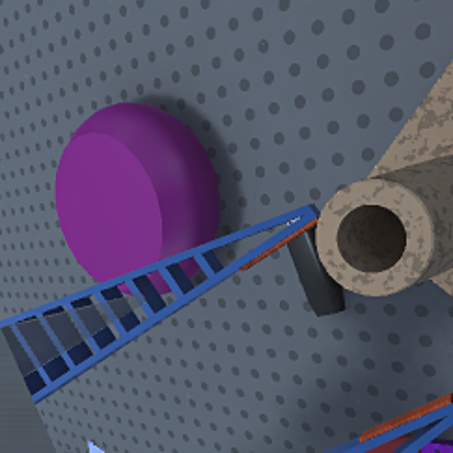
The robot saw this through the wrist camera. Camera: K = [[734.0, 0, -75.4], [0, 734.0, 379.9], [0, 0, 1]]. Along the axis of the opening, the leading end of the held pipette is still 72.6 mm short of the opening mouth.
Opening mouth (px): [370, 239]
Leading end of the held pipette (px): [141, 298]
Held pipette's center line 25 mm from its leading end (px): [30, 344]
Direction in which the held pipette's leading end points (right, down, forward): [0.85, -0.35, 0.39]
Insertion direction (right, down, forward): [0.85, -0.30, 0.43]
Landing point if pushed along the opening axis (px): [377, 217]
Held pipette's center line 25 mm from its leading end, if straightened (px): [32, 336]
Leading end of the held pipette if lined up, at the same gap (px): [137, 324]

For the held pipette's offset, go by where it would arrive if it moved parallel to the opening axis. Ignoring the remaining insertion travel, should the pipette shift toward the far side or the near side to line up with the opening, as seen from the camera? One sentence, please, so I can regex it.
It should shift toward the far side.

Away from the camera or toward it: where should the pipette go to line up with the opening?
Away from it

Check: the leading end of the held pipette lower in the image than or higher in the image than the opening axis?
Higher

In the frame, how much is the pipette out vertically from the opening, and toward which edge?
4.2 mm, toward the top edge

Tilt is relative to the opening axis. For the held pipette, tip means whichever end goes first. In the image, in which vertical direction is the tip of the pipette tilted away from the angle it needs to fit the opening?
Up

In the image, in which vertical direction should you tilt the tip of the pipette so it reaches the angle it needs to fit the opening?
Down

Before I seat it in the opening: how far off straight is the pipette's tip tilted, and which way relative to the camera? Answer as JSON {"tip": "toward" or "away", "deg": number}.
{"tip": "toward", "deg": 2.9}

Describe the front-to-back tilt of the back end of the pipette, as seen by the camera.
Leaning away from the camera
